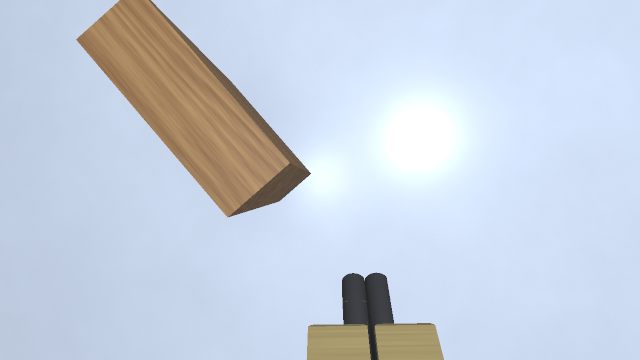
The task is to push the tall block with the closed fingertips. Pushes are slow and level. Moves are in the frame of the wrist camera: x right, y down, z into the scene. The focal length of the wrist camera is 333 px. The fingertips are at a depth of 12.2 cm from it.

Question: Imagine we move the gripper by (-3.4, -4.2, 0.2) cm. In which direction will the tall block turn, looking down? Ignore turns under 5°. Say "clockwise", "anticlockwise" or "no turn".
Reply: no turn

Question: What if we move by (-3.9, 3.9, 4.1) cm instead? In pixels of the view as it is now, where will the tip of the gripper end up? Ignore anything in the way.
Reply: (272, 339)

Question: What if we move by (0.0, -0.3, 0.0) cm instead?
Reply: (363, 279)
